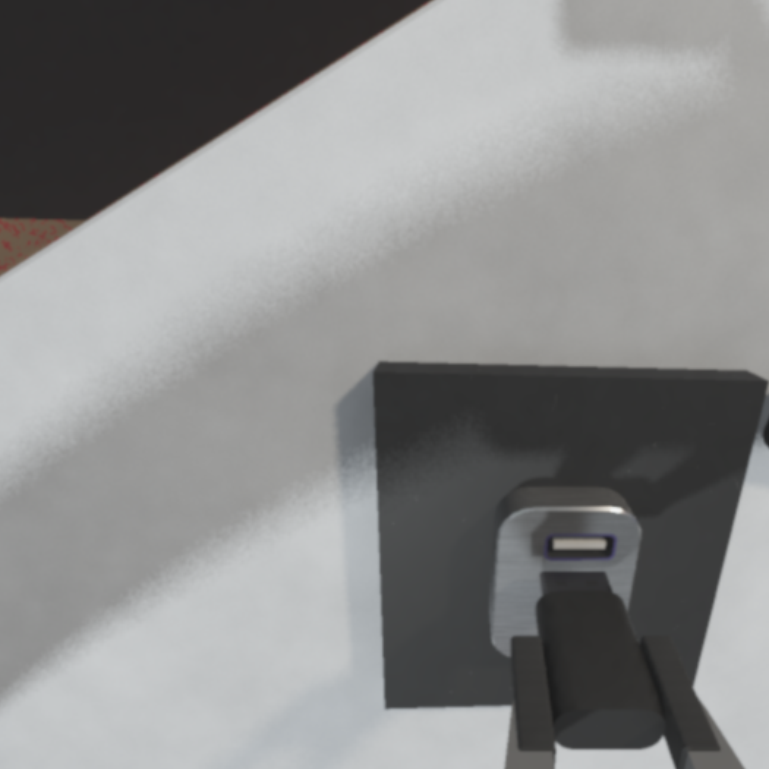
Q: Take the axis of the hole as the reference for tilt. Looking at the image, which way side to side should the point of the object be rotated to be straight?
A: Left
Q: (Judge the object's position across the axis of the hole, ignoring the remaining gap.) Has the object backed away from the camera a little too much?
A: Yes
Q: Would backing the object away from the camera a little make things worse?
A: Yes
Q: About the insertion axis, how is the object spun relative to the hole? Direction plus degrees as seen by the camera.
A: CCW 2°
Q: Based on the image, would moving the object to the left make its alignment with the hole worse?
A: Yes
